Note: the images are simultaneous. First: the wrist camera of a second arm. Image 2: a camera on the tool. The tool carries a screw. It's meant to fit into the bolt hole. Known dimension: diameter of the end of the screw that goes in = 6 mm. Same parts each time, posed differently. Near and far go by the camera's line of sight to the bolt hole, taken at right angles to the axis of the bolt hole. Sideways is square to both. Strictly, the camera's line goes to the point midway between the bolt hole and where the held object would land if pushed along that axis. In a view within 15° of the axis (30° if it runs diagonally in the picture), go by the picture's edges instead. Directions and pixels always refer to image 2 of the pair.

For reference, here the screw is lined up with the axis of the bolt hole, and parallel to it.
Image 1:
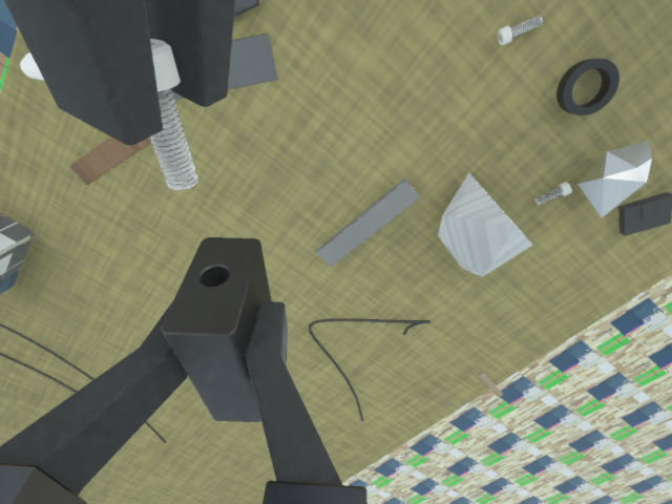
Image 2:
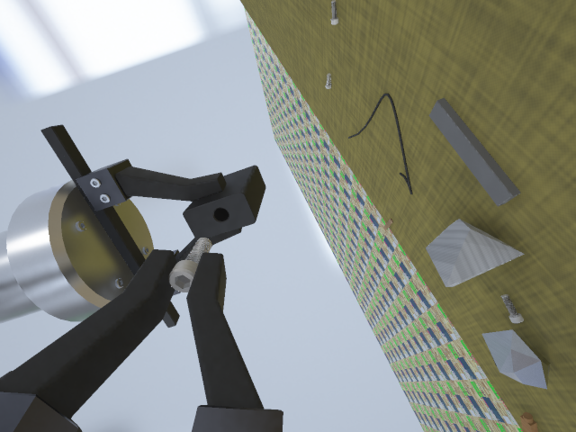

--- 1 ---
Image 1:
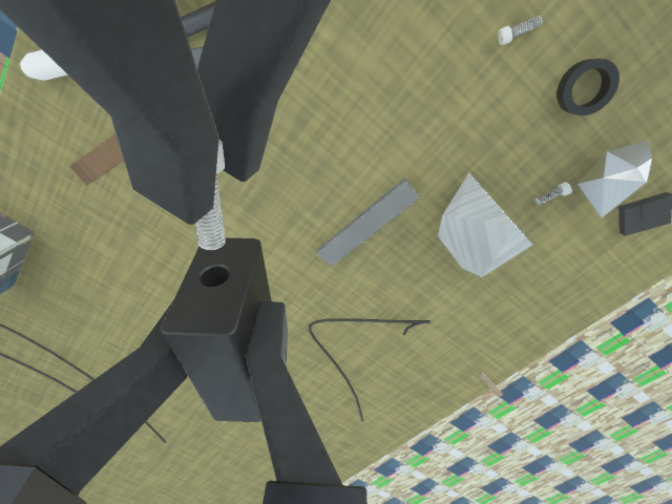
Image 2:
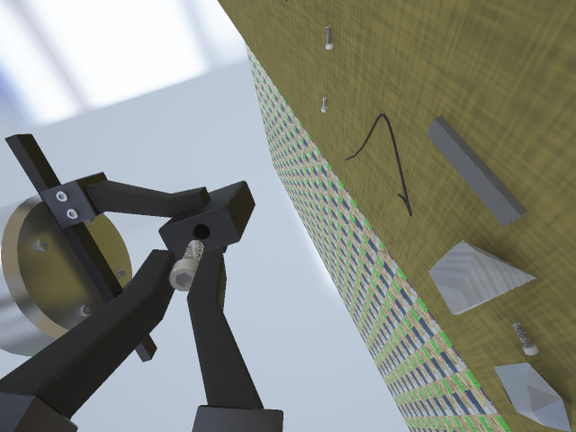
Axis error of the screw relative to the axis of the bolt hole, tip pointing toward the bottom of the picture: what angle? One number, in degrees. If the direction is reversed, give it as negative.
-0.5

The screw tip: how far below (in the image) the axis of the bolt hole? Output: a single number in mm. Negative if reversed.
+1.6

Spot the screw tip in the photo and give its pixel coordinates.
(196, 246)

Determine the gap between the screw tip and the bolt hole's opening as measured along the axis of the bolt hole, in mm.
10.5

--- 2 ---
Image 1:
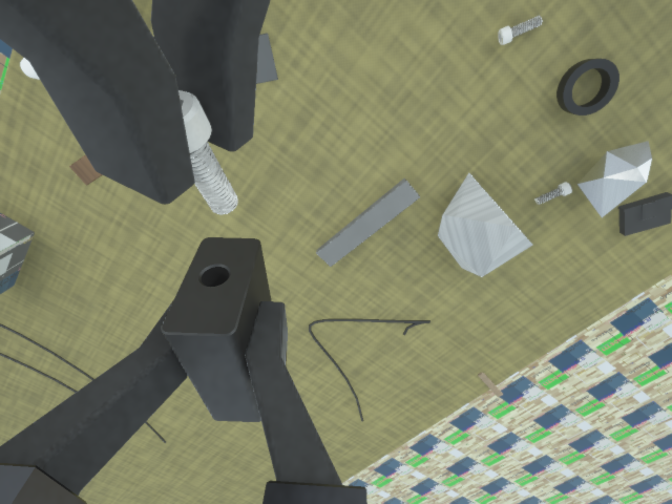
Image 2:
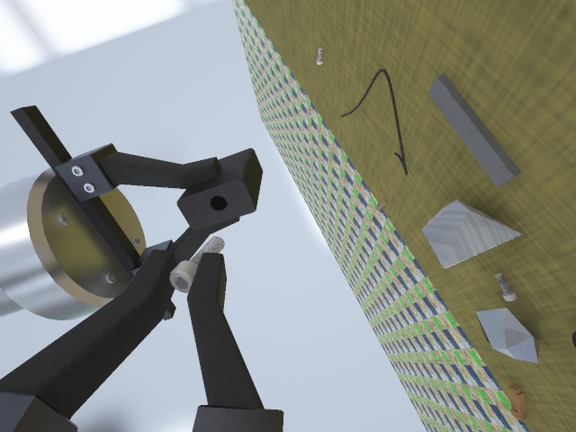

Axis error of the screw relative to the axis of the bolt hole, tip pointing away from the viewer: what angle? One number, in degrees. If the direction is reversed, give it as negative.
-8.3

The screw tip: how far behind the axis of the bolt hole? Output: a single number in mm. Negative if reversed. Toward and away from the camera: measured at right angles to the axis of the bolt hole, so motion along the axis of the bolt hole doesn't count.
+4.1

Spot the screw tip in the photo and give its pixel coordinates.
(218, 242)

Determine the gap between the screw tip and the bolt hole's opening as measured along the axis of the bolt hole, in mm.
21.2

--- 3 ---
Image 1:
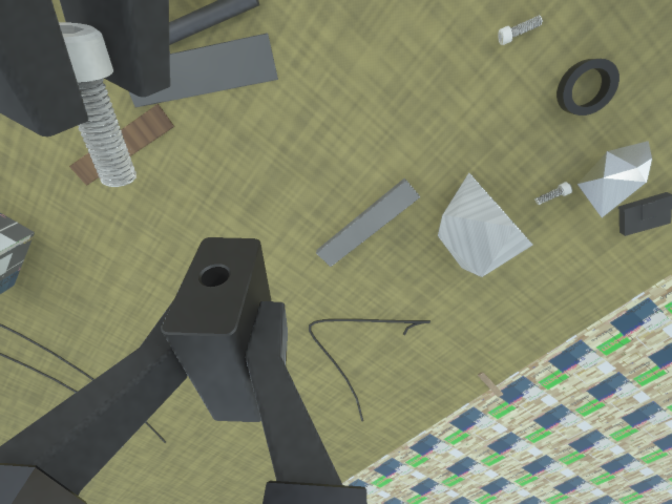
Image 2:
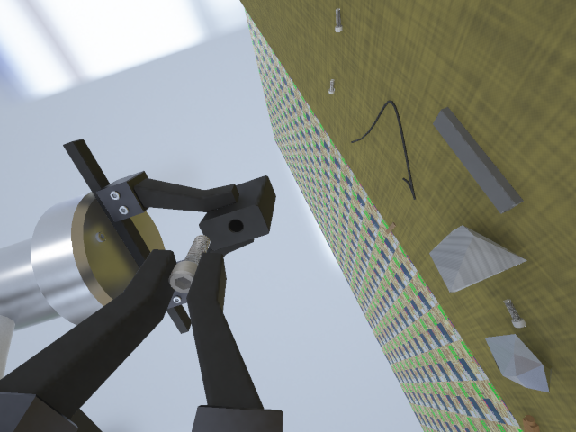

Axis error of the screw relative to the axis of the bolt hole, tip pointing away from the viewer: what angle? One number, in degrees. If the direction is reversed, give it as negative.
-3.3

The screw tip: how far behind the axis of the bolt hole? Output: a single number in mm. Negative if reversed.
-4.1

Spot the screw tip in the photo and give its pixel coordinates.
(202, 241)

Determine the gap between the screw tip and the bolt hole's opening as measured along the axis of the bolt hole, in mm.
29.6

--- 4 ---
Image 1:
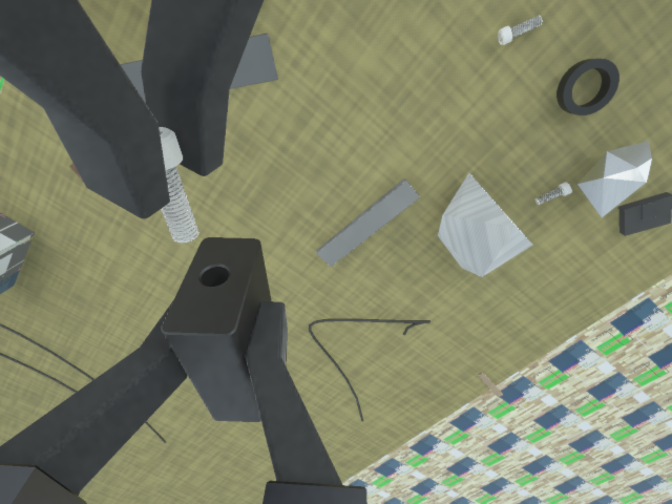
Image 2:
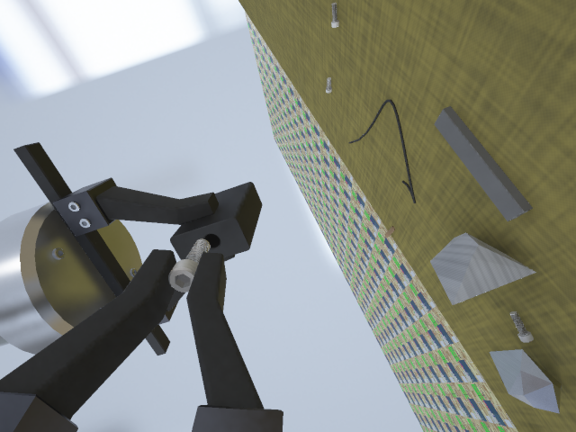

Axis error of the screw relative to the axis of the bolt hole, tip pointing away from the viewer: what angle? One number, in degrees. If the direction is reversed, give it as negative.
+3.3

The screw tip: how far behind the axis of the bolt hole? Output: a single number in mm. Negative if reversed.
-4.1

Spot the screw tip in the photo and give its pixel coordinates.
(202, 245)

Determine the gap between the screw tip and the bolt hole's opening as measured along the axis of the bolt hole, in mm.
11.5

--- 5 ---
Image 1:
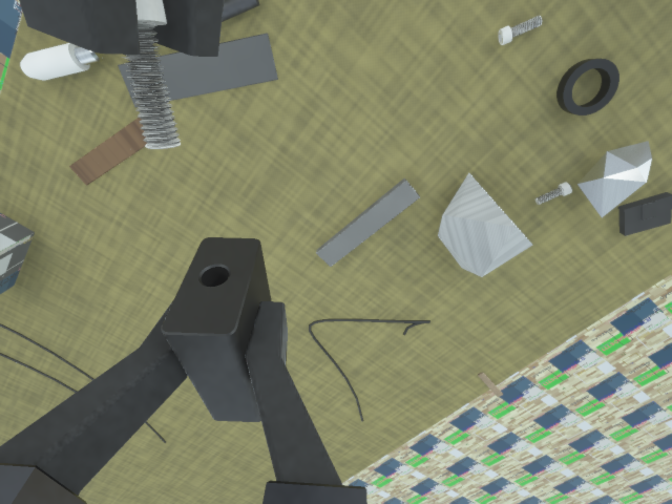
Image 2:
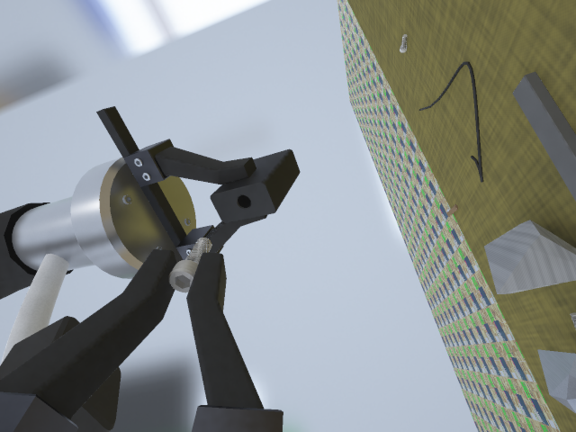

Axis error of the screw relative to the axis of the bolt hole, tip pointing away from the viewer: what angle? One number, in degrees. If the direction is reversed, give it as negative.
+14.1

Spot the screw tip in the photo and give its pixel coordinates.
(204, 243)

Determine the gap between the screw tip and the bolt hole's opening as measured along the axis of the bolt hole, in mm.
35.3
